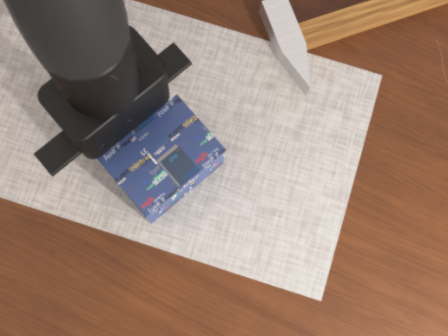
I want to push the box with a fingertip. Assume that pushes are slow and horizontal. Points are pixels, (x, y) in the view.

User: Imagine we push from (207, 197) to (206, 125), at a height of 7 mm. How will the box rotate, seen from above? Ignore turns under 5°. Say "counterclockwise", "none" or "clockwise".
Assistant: counterclockwise
